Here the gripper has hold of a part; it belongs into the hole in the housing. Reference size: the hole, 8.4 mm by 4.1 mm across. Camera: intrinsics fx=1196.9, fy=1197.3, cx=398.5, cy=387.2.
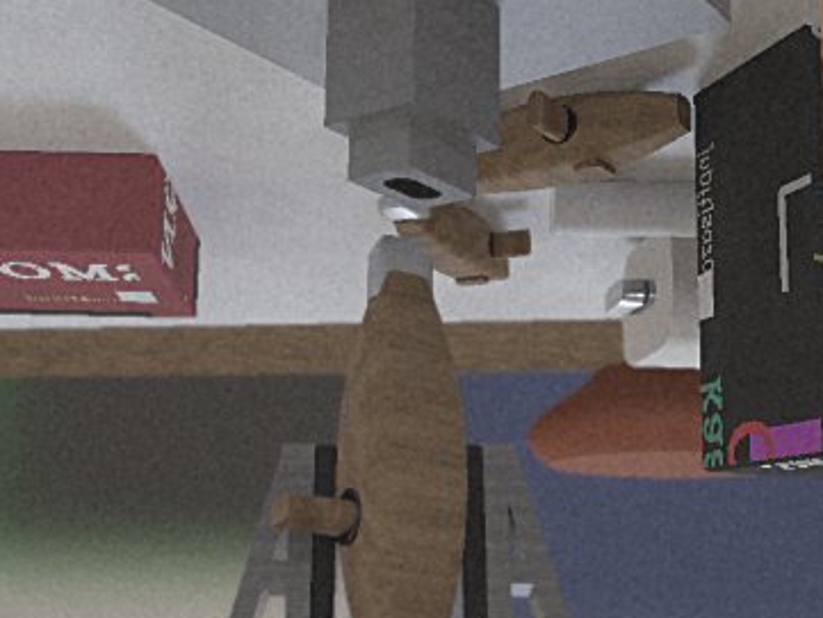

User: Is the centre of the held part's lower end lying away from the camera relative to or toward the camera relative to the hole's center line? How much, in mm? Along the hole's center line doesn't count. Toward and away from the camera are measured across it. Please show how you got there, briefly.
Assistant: Tip at (400, 243), hole at (413, 189)
Gap along the axis ≈ 6.2 mm
Pushed straight in, it lands at (401, 191)
Its miss has a component of 3.0 px away from the camera
Scale that way ≈ 2.83 px/mm
Offset = 3.0 / 2.83 = 1.1 mm
Final answer: away, 1.1 mm

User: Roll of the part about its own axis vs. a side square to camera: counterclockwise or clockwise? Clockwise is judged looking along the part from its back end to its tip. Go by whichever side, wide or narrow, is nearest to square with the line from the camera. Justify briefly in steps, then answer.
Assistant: Across its tip, its midline runs from (378, 238) to (422, 249)
Square to the camera, that would run from (376, 243) to (424, 243)
So it's rolled about 26° clockwise
Final answer: clockwise

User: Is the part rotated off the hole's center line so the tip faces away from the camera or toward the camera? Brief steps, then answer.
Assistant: If it were straight, the part would be seen about 74° from end-on
It's seen about 59° from end-on
Its back end leans 74 - 59 = 15° toward the camera, so its tip points away from the camera
Final answer: away

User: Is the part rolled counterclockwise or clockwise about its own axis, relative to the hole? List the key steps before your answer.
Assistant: Across its tip, its midline runs from (378, 238) to (422, 249)
Matched to the hole, that would run from (385, 233) to (415, 253)
So it's rolled about 27° counterclockwise
Final answer: counterclockwise

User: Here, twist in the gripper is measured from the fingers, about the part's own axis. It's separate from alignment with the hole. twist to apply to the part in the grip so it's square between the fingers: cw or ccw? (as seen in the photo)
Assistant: ccw

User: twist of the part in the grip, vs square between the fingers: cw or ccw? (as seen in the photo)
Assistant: cw
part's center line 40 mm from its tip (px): (401, 585)
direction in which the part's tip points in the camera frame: [0.00, -0.91, 0.41]
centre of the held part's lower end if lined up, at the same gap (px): (412, 241)
